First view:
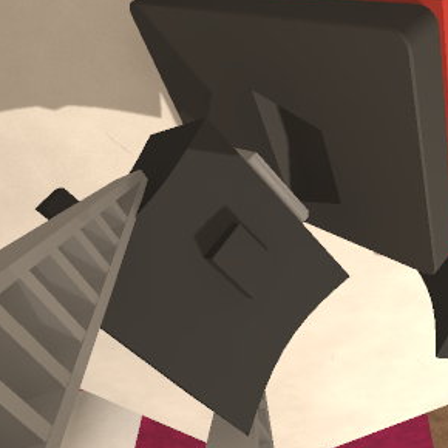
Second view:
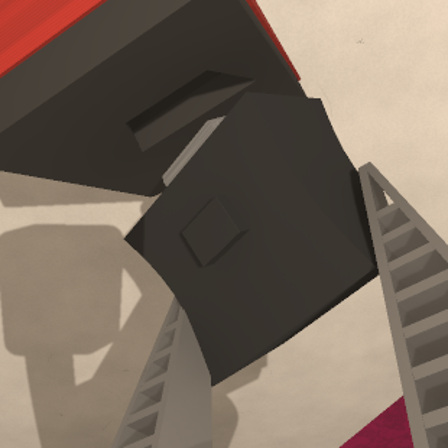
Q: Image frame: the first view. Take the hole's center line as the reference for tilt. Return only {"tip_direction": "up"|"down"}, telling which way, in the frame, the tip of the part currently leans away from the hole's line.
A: {"tip_direction": "up"}

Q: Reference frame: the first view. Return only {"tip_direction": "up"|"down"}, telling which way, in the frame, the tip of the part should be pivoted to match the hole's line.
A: {"tip_direction": "down"}

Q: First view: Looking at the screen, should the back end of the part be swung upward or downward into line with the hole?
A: upward

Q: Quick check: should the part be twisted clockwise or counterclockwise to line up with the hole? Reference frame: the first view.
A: clockwise

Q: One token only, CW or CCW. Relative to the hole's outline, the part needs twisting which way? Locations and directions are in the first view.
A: CW

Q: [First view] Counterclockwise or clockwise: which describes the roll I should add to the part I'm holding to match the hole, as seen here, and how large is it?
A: Clockwise, 22°.

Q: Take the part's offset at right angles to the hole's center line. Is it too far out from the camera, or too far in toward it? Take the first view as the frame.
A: Too far out from the camera, 1.8 mm.

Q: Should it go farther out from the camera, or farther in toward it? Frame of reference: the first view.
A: Farther in toward the camera, 1.8 mm.

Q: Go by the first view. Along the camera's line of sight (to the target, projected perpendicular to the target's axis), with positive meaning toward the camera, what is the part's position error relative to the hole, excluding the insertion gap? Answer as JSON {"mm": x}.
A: {"mm": -1.8}

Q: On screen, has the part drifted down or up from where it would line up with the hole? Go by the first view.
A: Up
